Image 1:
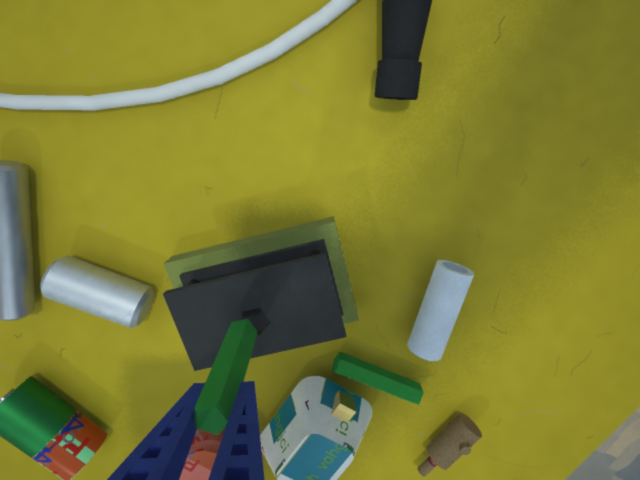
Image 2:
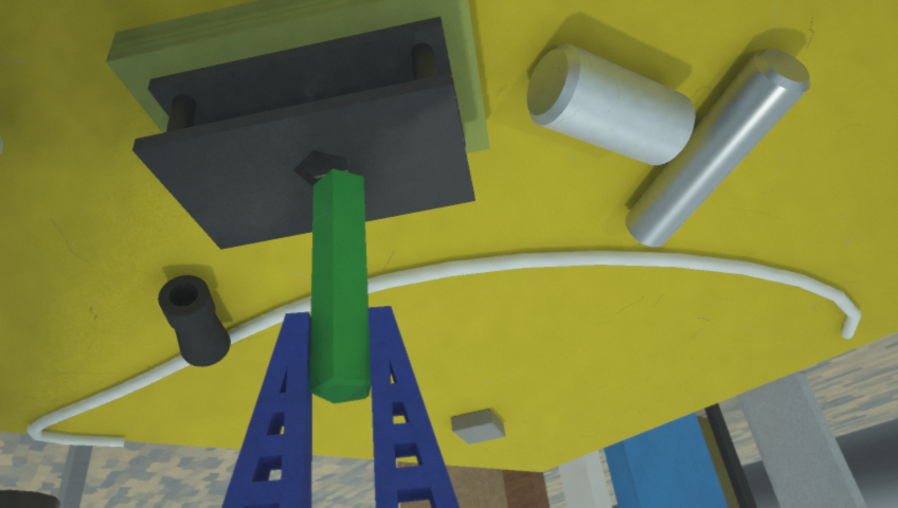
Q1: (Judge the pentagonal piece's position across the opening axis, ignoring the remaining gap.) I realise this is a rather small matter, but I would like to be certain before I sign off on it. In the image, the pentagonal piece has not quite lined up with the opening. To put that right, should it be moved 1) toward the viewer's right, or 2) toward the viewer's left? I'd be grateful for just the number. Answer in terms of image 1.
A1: 1
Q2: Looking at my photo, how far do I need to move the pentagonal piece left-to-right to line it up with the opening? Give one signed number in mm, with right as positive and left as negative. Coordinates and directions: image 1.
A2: +3.1 mm
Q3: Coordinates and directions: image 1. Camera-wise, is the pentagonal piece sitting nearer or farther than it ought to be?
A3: farther
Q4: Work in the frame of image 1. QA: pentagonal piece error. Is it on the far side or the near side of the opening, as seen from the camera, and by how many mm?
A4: Far side, 2.1 mm
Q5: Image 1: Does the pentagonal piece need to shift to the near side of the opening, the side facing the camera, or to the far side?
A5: near
